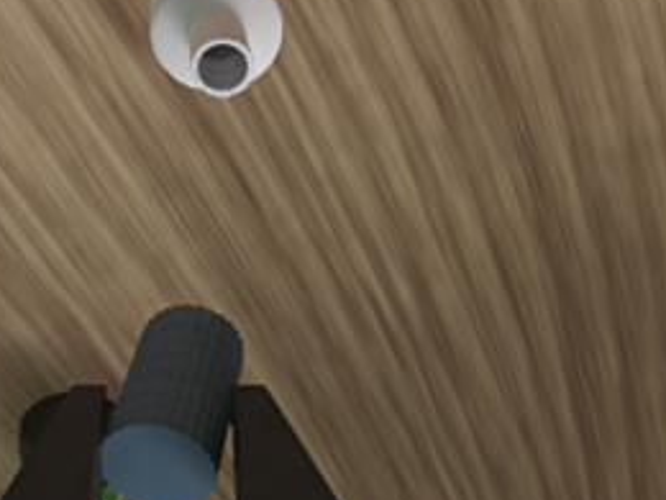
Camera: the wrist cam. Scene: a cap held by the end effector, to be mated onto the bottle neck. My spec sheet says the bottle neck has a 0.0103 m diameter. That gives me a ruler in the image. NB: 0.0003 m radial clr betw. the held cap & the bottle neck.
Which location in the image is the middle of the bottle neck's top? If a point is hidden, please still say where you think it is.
[222, 67]
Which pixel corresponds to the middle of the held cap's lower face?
[192, 347]
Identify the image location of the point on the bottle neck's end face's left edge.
[190, 70]
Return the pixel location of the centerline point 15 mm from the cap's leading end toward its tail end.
[173, 412]
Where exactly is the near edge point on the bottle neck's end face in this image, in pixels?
[220, 38]
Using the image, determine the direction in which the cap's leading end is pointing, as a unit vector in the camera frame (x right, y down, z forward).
[0.20, -0.65, 0.73]
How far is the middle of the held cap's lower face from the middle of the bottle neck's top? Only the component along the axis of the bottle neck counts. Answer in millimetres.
31 mm
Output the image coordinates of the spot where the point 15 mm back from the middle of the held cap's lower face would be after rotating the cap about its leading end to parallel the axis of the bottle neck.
[195, 412]
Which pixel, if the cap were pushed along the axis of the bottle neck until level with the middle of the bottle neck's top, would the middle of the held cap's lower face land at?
[188, 241]
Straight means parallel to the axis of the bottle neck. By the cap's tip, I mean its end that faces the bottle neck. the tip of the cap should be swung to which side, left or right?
left
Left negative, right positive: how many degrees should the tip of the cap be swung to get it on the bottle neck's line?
-12°
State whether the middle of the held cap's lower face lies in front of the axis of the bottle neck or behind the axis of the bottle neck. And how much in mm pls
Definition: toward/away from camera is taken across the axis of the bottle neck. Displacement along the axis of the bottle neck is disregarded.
32 mm behind
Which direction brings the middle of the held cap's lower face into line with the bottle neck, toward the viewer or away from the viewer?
Toward
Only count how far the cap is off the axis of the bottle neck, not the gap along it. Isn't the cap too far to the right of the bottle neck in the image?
No
